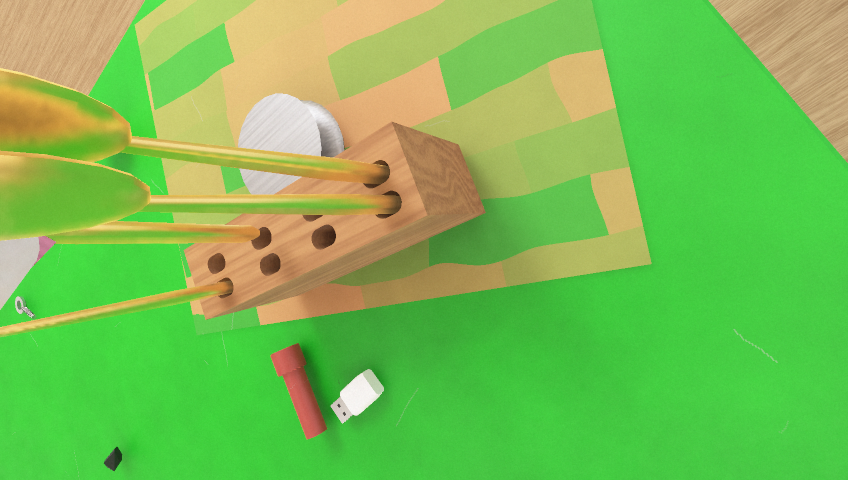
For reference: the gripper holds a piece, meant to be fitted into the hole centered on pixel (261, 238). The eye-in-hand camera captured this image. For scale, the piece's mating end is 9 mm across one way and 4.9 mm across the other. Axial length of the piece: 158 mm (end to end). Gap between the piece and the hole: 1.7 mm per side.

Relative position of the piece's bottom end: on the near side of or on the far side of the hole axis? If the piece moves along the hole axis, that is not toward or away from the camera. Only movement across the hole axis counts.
near side
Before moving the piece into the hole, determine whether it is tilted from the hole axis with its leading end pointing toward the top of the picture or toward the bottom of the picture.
down
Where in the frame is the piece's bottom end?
(255,234)
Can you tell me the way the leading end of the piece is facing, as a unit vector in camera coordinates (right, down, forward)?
[0.45, 0.00, 0.90]
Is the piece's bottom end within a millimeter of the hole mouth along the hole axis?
no
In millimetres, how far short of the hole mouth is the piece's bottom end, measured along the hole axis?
8.2 mm
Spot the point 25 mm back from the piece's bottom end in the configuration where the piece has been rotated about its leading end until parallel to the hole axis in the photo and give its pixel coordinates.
(196,238)
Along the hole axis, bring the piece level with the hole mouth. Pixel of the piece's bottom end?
(271,233)
